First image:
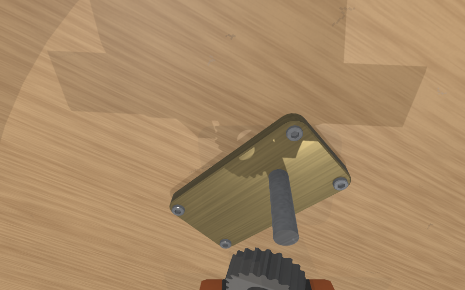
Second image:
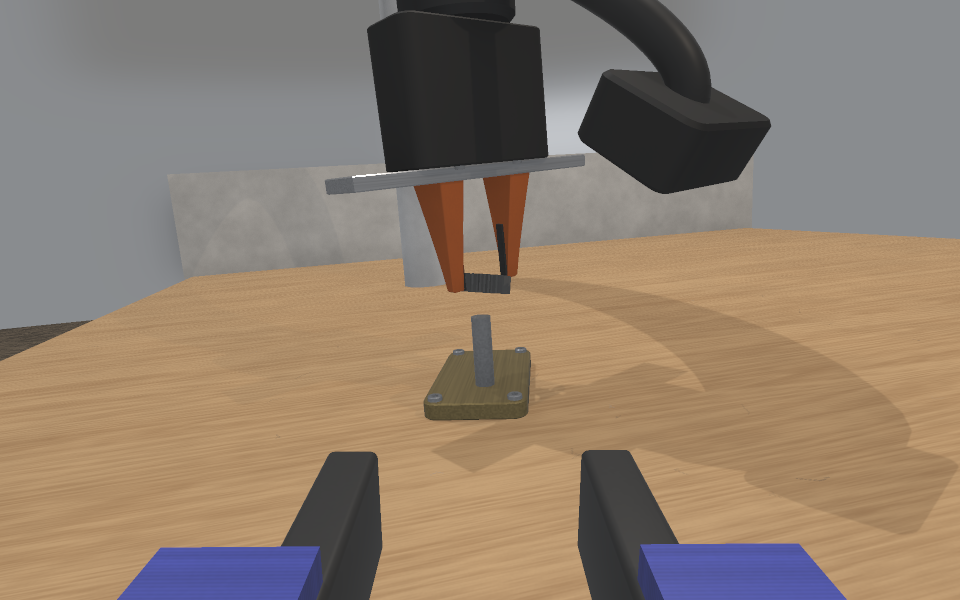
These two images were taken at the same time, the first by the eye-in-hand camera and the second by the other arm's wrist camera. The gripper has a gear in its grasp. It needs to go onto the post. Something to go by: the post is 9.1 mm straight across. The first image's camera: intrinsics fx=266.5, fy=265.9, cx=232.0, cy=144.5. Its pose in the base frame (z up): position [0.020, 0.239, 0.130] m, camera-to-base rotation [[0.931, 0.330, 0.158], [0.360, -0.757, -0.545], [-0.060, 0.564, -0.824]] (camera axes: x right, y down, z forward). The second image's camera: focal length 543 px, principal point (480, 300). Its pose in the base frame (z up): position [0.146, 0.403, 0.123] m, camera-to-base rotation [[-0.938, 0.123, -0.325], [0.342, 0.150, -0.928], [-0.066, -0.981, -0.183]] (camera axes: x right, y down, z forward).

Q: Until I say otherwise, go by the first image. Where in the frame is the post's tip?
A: (286, 238)
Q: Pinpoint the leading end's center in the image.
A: (267, 270)
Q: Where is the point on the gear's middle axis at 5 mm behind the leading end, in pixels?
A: (264, 284)
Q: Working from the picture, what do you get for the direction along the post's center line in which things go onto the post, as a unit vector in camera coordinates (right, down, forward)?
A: [0.06, -0.56, 0.82]
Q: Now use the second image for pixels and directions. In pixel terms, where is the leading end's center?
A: (483, 292)
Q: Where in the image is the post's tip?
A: (480, 316)
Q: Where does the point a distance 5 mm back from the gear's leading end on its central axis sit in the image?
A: (484, 282)
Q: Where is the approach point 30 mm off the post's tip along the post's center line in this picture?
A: (476, 252)
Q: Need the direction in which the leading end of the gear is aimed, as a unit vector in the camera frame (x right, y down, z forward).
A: [-0.06, 1.00, 0.00]
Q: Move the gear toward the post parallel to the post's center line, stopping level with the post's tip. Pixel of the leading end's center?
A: (484, 312)
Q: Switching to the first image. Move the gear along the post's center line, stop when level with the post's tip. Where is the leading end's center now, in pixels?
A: (265, 245)
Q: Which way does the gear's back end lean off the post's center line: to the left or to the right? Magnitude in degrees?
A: left, 13°
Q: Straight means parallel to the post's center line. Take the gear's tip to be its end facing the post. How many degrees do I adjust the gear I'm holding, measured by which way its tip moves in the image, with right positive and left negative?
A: -13°
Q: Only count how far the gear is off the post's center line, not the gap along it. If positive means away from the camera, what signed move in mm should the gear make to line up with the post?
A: -3.7 mm
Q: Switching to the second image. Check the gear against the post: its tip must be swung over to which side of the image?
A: Right
